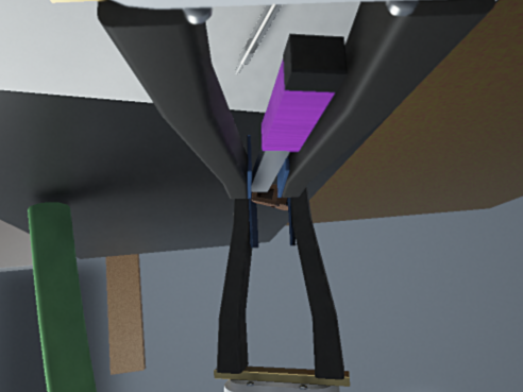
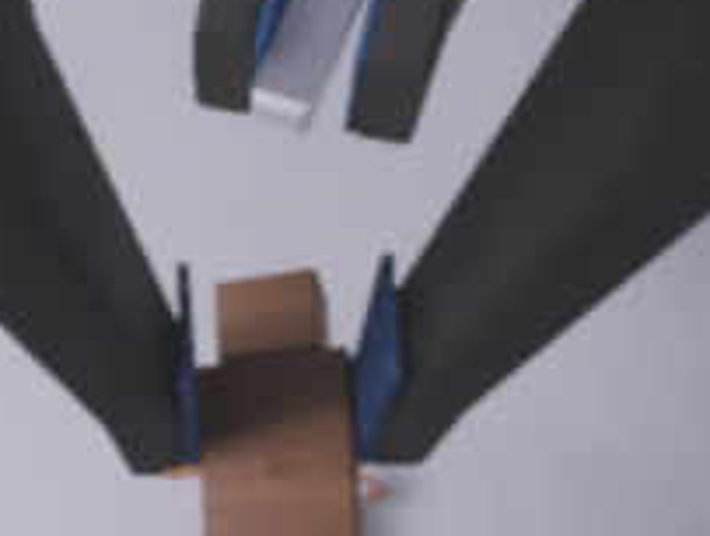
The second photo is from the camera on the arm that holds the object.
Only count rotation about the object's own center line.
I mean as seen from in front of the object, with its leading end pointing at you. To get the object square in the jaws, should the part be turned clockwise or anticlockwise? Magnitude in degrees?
Anticlockwise, 14 degrees

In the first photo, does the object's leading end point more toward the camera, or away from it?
Toward

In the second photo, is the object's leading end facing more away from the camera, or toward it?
Away
